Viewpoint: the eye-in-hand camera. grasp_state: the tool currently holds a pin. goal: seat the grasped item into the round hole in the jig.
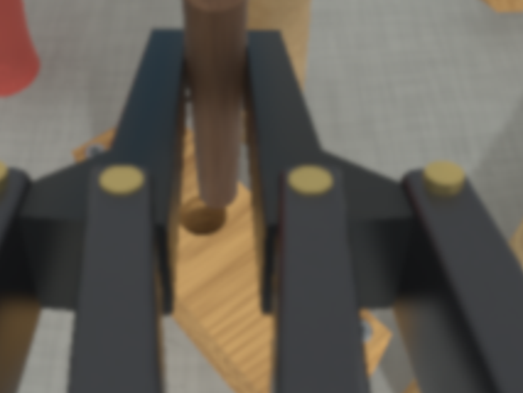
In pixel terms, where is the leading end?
(218, 190)

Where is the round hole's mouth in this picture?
(203, 215)

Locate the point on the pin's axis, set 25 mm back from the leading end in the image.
(217, 149)

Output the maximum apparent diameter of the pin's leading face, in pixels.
40

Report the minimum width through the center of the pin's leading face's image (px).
36

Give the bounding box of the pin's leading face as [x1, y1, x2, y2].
[198, 172, 238, 208]

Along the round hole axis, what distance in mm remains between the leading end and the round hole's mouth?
13.2 mm

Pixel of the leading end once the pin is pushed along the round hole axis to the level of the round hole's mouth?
(222, 215)

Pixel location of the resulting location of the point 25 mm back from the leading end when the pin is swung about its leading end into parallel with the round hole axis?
(209, 132)

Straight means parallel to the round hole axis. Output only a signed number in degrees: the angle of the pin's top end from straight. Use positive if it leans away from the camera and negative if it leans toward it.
-10

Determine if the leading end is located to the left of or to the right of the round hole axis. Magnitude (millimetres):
4.9 mm right

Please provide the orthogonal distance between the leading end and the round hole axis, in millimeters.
5.0
